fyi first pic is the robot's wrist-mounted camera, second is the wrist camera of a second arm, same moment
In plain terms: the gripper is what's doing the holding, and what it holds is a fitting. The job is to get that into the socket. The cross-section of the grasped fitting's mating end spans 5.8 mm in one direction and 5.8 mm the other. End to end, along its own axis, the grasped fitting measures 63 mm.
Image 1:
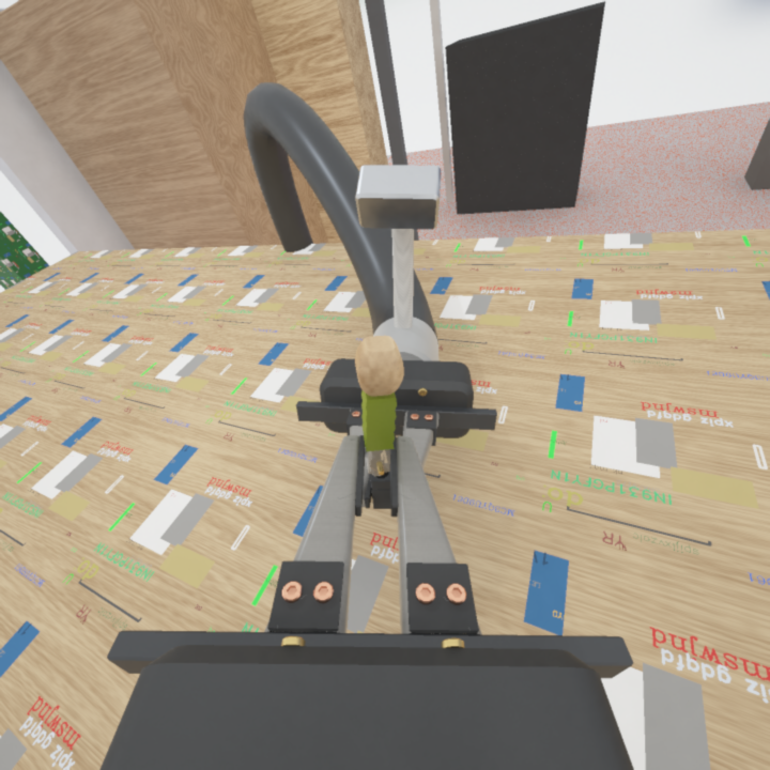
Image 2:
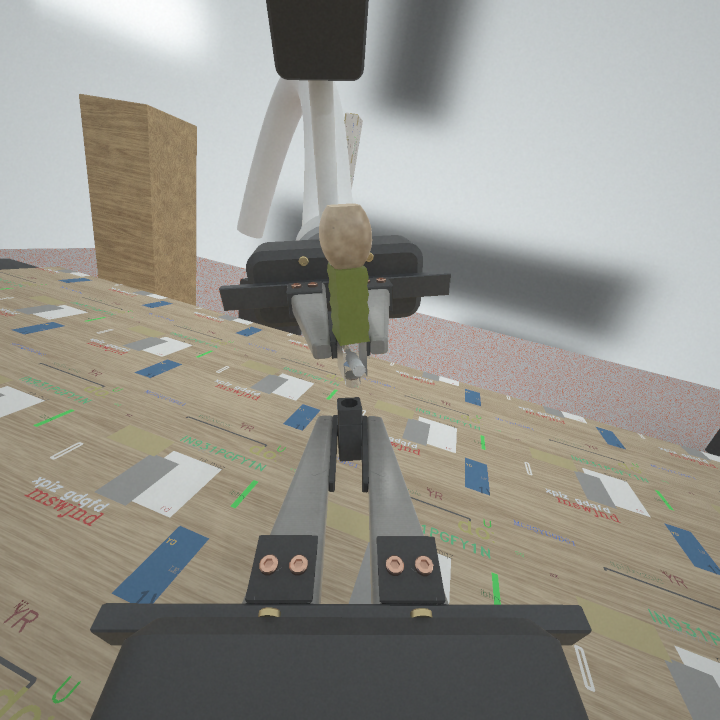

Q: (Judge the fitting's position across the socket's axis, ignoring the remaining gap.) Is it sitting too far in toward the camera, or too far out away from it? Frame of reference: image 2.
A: Too far out away from it
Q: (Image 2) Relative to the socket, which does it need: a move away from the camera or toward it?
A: toward
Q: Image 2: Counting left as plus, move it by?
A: 1.4 mm
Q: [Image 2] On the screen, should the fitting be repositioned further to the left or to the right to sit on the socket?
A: It should be repositioned further to the left.
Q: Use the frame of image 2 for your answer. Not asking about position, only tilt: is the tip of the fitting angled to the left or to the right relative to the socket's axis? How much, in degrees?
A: Right, 2°
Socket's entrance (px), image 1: x=381, y=472
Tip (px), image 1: x=376, y=470
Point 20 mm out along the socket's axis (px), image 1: x=379, y=444
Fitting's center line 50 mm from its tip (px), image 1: x=378, y=375
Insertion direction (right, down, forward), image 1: [0.02, 0.72, 0.70]
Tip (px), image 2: x=352, y=384
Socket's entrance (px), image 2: x=349, y=402
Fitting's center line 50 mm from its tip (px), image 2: x=345, y=249
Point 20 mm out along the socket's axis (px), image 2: x=348, y=354
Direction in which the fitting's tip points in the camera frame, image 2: [0.03, 0.87, 0.49]
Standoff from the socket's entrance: 6.3 mm
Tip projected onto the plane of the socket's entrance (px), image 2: x=352, y=398
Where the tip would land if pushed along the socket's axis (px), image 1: x=377, y=478
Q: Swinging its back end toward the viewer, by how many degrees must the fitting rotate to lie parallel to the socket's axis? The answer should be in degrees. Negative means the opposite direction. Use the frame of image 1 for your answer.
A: 4
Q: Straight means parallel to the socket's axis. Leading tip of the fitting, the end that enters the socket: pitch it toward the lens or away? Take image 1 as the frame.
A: Away
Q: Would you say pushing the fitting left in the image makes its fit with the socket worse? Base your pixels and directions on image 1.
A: Yes
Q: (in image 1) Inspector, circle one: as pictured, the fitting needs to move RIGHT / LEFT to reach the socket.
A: Right
